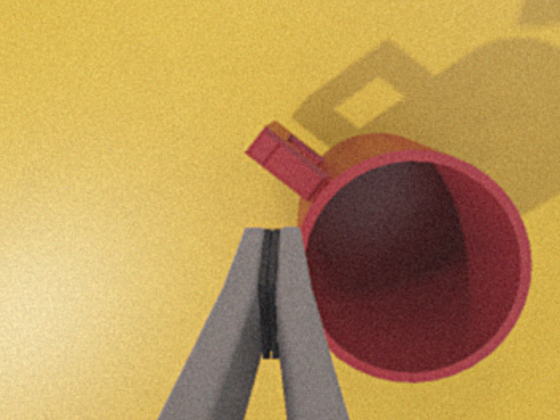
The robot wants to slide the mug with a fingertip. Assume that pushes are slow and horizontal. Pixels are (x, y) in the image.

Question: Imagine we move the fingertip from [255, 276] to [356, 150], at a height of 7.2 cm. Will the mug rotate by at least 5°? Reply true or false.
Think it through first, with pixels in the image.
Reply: In the image, it goes mostly up.
The center of mass is at [376, 220]. Projected to the push's height, it's at [389, 243].
The push's line passes left of the center of mass.
Pushing up, left of the center of mass, turns it clockwise.
Answer: true
